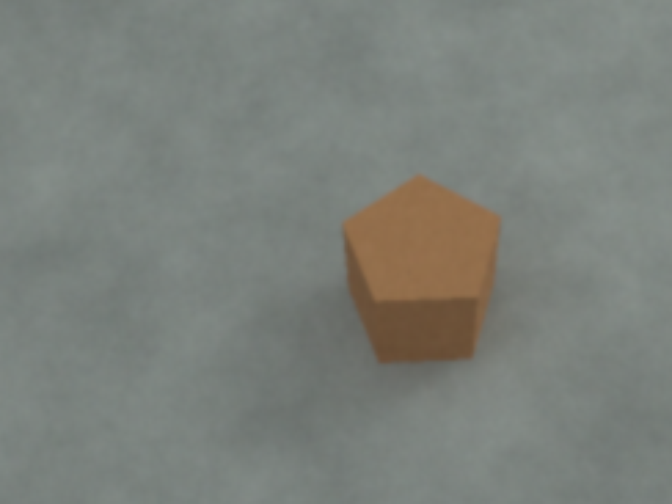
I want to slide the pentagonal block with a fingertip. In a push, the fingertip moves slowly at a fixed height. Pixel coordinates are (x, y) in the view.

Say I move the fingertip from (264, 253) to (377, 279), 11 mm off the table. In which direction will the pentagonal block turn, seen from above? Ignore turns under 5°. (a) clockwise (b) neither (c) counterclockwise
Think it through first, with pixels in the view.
In the view, it goes mostly right.
The center of mass is at (422, 275). Projected to the push's height, it's at (422, 290).
The push's line passes through the center of mass.
Pushing right, through the center of mass, slides it with almost no turn.
Answer: b
